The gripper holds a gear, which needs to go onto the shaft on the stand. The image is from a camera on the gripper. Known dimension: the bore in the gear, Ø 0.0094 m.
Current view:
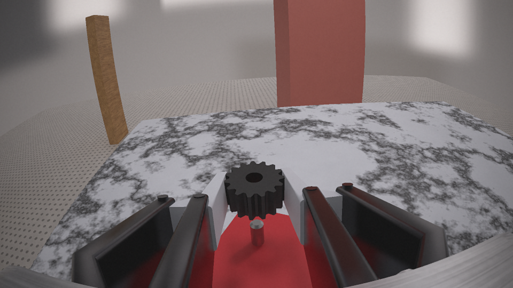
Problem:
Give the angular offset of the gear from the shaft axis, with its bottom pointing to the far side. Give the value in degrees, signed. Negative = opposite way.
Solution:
+3

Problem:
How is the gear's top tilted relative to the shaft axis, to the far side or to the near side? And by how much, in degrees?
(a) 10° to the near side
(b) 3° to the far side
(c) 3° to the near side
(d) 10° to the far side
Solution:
c

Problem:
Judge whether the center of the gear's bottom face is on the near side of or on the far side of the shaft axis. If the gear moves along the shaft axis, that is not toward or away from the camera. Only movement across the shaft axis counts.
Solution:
near side

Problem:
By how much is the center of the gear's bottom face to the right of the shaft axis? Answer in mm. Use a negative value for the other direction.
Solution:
+0.4

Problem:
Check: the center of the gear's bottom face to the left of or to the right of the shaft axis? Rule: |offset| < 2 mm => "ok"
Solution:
ok

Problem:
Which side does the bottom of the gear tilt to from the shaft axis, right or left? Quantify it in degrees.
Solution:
0°
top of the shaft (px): (256, 222)
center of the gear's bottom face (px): (255, 199)
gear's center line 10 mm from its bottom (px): (254, 186)
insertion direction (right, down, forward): [0.05, 0.90, 0.43]
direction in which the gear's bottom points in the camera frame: [0.05, 0.88, 0.48]
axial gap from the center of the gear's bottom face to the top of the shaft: 23.7 mm
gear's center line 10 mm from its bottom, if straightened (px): (254, 186)
